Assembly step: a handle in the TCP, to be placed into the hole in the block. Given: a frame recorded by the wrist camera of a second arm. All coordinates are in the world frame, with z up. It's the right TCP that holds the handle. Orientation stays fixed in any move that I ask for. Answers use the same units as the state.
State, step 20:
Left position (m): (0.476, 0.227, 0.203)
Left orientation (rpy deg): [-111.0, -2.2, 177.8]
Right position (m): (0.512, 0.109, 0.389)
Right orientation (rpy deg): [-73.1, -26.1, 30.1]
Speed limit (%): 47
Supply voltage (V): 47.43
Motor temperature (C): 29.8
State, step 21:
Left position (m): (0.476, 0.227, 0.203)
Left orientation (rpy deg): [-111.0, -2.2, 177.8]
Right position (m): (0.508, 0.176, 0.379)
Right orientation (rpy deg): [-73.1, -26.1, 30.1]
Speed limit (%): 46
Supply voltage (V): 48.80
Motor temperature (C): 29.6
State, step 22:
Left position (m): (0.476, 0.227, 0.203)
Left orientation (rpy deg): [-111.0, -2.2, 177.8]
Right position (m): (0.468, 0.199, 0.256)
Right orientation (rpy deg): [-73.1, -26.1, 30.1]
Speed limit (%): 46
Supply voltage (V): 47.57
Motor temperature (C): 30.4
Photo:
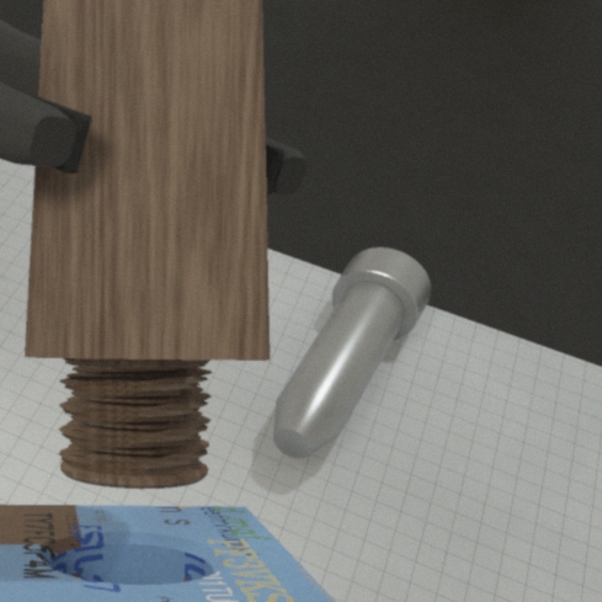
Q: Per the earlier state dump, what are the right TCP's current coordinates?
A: (0.468, 0.199, 0.256)
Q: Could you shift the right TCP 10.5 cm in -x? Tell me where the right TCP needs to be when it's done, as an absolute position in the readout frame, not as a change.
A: (0.363, 0.199, 0.256)
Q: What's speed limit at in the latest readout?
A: 46%
